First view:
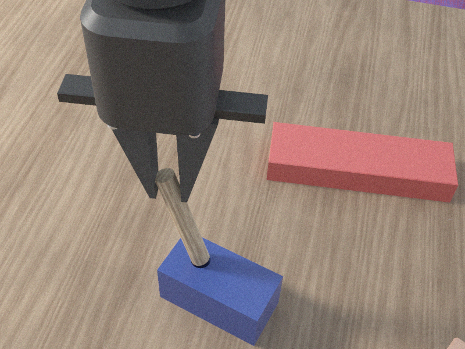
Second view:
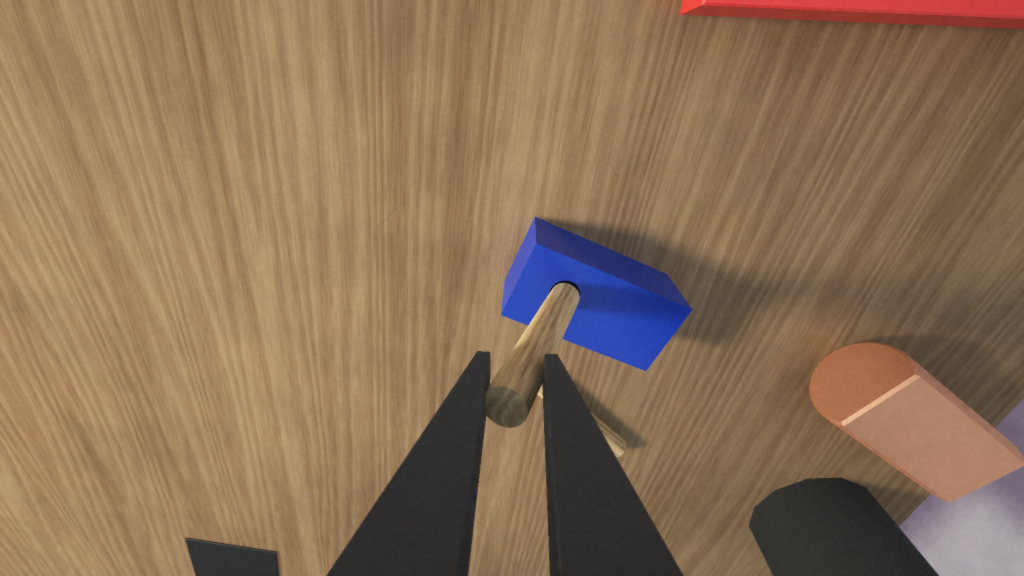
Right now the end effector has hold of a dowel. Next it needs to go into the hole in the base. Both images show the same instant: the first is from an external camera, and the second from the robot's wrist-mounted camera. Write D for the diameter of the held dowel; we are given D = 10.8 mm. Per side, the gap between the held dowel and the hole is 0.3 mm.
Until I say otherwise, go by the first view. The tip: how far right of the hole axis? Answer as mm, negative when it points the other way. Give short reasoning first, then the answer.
Tip at (200, 258), hole at (200, 259)
Gap along the axis ≈ 1.8 mm
Pushed straight in, it lands at (200, 259)
Its miss has a component of 0.2 px left
Scale that way ≈ 1.73 px/mm
Offset = 0.2 / 1.73 = 0.1 mm
So: -0.1

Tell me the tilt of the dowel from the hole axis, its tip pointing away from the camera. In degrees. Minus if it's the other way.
-8

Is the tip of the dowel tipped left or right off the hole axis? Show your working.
Tip at (200, 258)
50 mm back along its center line: (174, 198)
If it were straight, that would be at (199, 205)
The difference has a component of 25.9 px left
At about 1.93 px/mm, that's 25.9 / 1.93 = 13.4 mm
Its rear end leans asin(13.4 / 50) = 16° that way, so its tip points right
So: Right

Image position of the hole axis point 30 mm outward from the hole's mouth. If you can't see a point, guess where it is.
(200, 229)

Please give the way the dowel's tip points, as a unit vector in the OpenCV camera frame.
[0.24, 0.72, 0.65]

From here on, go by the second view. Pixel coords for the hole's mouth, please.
(564, 294)

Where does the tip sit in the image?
(564, 296)

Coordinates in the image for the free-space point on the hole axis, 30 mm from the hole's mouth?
(572, 341)

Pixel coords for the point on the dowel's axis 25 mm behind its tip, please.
(548, 326)

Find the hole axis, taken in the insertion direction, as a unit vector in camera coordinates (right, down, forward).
[0.03, -0.46, 0.89]

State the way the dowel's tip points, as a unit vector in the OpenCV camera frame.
[0.32, -0.35, 0.88]

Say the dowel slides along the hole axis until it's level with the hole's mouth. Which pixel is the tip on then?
(564, 294)
